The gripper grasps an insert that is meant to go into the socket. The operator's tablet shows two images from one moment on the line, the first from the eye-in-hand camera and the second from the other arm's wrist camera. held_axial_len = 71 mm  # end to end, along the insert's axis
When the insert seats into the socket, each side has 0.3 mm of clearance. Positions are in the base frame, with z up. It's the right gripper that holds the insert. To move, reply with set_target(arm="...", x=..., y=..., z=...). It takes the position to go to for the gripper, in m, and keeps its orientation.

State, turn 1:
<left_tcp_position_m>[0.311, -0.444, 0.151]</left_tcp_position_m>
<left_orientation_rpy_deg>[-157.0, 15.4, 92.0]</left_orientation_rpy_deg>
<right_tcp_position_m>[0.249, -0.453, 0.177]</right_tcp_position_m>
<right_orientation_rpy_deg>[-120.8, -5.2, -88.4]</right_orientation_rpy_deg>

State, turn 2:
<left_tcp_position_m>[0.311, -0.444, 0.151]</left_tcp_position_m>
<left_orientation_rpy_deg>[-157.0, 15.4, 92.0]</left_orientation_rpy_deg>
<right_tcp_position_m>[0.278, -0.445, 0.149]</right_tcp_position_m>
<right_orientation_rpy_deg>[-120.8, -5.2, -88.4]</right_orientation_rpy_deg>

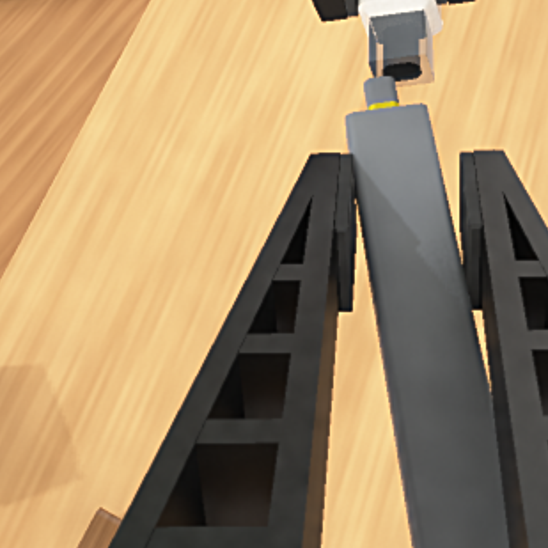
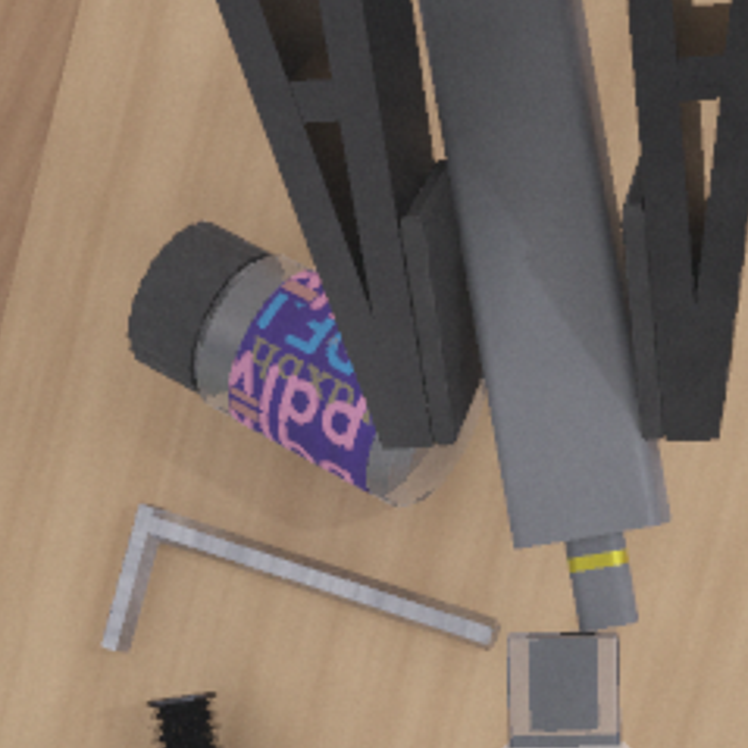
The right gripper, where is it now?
[0.278, -0.445, 0.149]

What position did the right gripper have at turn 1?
[0.249, -0.453, 0.177]
